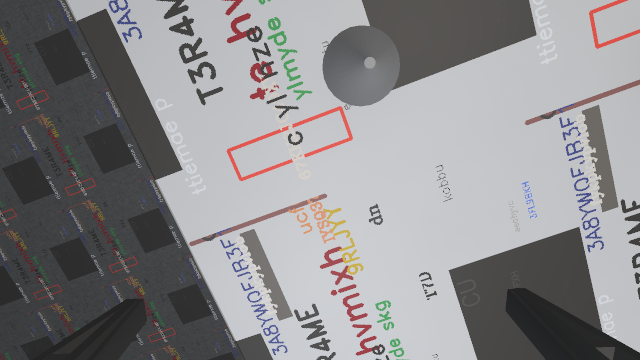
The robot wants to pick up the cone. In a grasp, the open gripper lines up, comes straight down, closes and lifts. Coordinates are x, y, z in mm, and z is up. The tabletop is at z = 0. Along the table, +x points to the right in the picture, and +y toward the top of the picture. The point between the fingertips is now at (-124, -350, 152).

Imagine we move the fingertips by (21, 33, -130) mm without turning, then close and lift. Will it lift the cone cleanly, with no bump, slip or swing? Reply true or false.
false

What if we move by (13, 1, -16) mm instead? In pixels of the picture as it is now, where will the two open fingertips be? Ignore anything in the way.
(209, 277) and (523, 269)
